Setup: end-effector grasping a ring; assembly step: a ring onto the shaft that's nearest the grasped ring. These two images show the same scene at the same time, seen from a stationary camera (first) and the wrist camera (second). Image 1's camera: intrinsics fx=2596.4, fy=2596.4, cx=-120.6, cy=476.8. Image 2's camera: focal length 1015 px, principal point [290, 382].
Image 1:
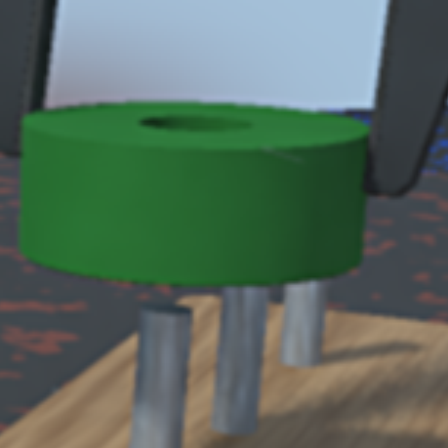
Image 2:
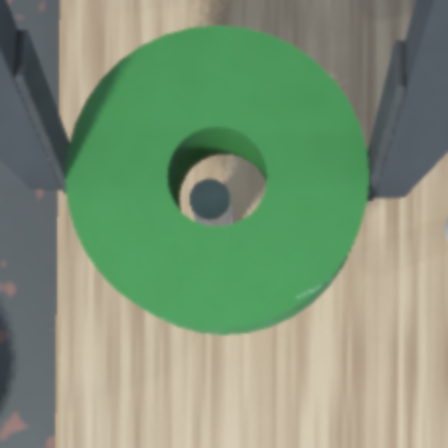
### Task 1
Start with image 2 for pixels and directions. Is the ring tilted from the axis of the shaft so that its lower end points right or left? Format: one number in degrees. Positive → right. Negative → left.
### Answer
2
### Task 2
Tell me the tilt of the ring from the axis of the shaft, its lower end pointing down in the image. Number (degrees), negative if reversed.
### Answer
0
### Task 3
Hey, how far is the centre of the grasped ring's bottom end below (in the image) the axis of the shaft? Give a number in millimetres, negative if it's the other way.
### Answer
1.4
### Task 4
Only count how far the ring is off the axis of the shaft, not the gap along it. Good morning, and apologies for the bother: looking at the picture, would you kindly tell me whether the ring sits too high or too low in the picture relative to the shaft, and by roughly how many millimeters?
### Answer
Too low, by 1.4 mm
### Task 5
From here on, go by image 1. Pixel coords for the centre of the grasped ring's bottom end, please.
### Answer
[189, 254]
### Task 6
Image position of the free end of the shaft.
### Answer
[166, 308]
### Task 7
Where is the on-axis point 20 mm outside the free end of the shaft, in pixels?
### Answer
[179, 147]
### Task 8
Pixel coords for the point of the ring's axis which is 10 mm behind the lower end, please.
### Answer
[193, 172]
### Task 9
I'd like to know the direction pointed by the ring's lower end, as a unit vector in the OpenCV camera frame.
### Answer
[-0.01, 0.96, 0.27]
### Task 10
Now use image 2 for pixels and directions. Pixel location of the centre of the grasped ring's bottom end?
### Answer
[224, 199]
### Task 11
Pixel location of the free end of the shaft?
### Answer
[209, 199]
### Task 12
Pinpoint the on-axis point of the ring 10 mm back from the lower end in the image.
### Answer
[220, 185]
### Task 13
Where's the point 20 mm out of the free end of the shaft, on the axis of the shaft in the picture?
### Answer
[203, 171]
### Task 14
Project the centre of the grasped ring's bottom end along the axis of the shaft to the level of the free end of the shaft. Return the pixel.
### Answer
[226, 208]
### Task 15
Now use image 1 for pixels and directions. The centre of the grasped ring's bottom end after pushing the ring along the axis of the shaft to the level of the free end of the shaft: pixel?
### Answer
[184, 313]
